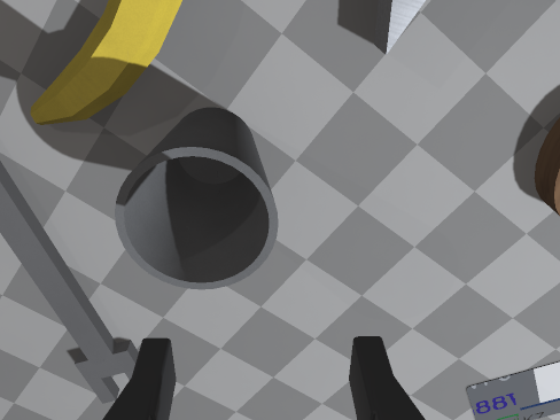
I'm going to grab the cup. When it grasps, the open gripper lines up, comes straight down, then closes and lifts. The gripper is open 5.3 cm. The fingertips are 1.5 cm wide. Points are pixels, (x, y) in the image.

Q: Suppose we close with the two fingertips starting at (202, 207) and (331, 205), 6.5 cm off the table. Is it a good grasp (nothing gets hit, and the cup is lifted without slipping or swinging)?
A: Yes
